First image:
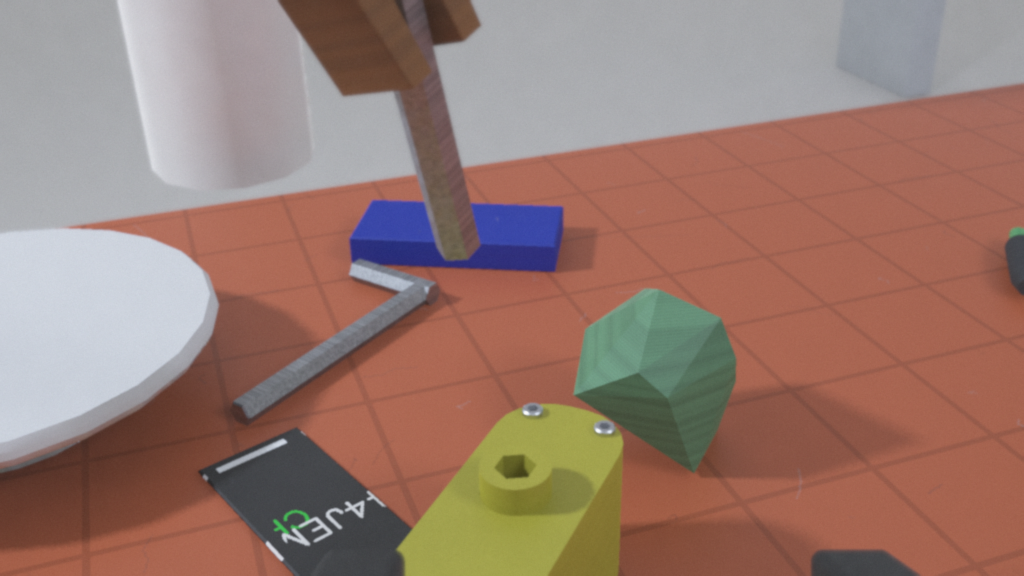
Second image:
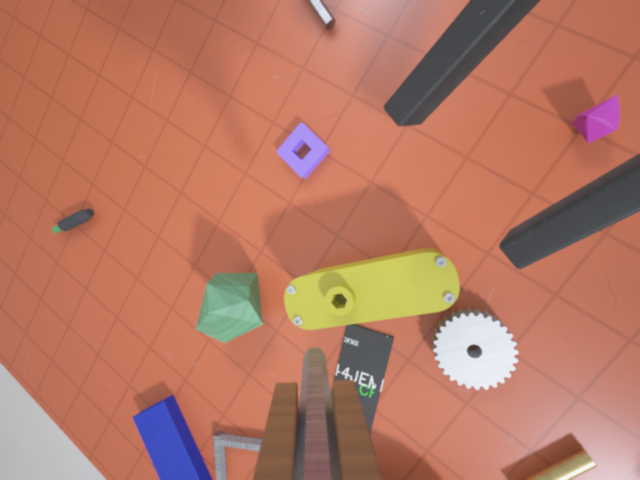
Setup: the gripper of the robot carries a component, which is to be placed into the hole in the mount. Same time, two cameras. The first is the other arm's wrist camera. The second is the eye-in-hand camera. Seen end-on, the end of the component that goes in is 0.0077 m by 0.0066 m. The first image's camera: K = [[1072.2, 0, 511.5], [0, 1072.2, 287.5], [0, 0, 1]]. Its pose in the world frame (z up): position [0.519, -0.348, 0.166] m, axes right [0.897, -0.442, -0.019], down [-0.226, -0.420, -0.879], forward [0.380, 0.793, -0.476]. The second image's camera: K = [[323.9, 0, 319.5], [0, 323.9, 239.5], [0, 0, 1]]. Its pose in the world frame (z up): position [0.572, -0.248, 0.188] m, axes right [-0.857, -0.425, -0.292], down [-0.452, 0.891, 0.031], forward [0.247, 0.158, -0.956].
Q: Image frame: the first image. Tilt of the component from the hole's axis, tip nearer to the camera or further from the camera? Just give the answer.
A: further

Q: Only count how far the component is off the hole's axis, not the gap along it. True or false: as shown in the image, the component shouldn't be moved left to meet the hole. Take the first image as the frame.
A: True

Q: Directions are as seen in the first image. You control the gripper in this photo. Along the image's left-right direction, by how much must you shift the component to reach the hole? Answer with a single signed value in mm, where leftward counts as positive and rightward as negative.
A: -9 mm

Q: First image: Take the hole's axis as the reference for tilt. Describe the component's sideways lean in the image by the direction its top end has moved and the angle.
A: Left, 8°

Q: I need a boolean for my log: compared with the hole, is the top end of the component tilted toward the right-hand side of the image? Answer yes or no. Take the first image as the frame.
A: no

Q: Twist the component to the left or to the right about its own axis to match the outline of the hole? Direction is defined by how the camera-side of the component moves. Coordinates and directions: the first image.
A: right

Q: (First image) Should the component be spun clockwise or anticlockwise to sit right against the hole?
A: anticlockwise

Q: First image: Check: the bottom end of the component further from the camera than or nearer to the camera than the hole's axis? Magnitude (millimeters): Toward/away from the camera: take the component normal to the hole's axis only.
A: further, 5 mm

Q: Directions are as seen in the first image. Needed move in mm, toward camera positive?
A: 5 mm
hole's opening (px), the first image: (515, 466)
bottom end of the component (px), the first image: (459, 248)
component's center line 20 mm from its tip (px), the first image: (435, 158)
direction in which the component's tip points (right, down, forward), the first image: [0.15, 0.69, 0.71]
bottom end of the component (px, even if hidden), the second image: (314, 356)
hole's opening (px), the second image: (339, 301)
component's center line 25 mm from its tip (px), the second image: (315, 387)
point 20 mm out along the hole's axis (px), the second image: (327, 311)
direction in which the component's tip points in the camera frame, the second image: [-0.02, 0.04, 1.00]
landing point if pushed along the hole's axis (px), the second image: (343, 321)
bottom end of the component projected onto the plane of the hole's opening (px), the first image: (469, 453)

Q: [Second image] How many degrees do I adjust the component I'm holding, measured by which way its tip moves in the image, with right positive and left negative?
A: 18°

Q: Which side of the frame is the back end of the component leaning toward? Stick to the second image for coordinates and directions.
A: Right
